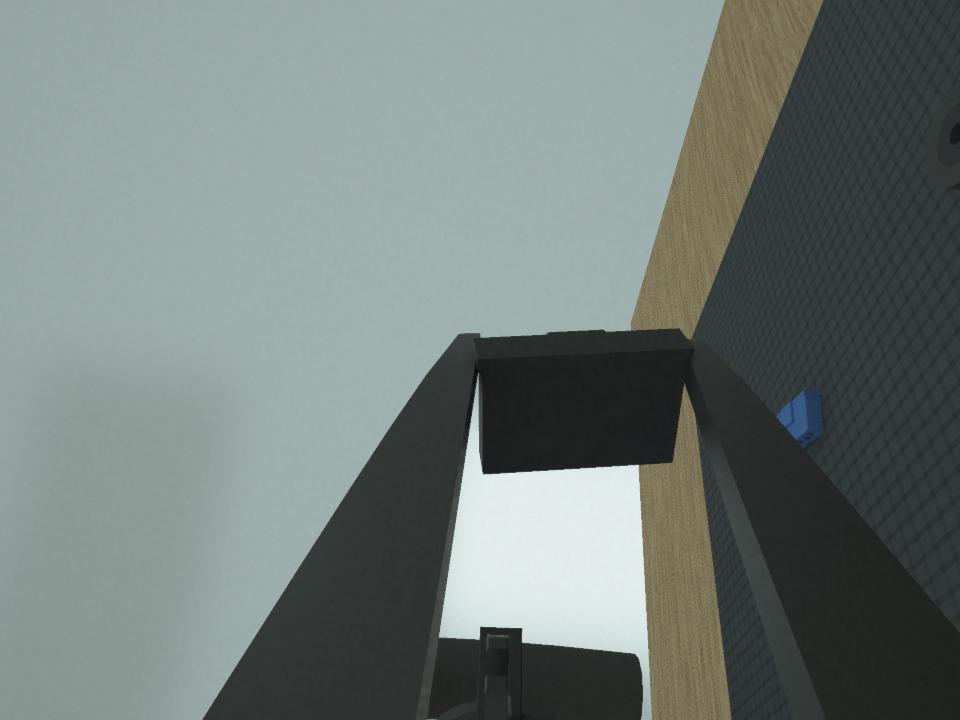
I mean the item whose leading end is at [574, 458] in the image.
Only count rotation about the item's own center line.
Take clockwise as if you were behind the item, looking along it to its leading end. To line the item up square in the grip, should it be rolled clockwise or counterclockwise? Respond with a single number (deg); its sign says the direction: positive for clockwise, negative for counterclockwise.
10
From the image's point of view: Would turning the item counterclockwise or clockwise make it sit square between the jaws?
clockwise
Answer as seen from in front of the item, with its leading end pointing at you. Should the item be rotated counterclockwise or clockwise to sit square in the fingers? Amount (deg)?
counterclockwise, 10 degrees
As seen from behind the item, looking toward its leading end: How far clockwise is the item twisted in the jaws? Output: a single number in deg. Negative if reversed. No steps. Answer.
-10
